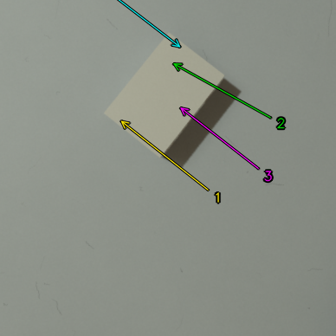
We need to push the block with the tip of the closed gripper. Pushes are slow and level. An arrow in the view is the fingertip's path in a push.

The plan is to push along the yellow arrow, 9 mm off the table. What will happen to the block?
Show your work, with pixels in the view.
The push goes from (208, 190) to (121, 121).
In the view, it goes mostly left.
The center of mass is at (165, 96).
The push's line passes below the center of mass.
Pushing left, below the center of mass, turns it clockwise.
Answer: It slides, and turns clockwise by about 50° (seen from above).
